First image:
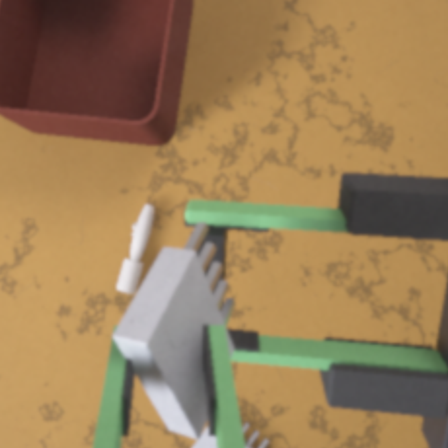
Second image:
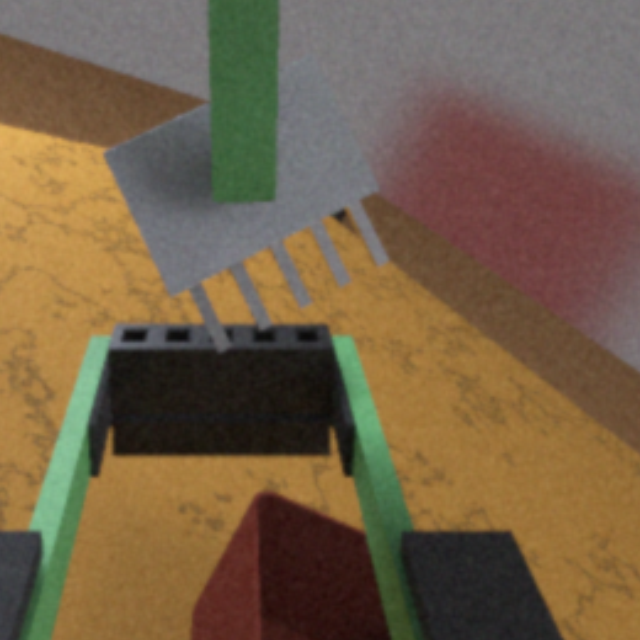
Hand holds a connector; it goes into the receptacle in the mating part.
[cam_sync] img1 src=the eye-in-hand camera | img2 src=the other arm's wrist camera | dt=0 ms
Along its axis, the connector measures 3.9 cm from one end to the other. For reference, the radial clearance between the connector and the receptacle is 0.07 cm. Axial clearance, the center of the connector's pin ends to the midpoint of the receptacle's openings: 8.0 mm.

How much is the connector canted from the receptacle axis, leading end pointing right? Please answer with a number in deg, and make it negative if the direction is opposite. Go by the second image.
27
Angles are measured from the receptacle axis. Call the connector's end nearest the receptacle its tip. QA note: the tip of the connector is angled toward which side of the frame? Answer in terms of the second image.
Right
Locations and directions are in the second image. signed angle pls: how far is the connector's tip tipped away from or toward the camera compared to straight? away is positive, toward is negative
-15°
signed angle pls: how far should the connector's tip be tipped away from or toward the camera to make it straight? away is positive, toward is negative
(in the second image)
+15°
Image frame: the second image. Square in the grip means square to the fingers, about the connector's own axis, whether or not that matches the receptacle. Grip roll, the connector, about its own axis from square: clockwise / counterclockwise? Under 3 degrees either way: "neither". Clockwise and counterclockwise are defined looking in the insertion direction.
counterclockwise
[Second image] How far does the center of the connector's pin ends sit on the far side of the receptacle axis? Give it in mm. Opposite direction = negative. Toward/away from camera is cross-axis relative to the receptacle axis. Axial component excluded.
-2.6
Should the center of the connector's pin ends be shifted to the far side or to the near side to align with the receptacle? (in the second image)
far side
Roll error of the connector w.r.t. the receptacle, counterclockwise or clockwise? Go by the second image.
counterclockwise
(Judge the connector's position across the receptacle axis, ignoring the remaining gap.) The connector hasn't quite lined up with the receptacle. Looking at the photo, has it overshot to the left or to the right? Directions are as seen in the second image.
It has overshot to the right.
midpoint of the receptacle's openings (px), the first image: (206, 296)
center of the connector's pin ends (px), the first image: (218, 265)
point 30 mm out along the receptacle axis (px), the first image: (193, 355)
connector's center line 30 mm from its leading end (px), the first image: (175, 357)
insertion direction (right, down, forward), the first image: [0.17, -0.25, 0.95]
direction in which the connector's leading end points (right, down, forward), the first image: [0.41, -0.62, 0.67]
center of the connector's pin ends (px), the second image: (304, 304)
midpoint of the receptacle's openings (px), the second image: (221, 335)
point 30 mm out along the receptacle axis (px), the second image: (221, 179)
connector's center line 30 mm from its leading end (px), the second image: (230, 152)
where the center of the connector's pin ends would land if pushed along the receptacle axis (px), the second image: (303, 345)
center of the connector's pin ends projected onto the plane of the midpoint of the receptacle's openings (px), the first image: (220, 253)
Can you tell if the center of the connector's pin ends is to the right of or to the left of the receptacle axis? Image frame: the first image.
right
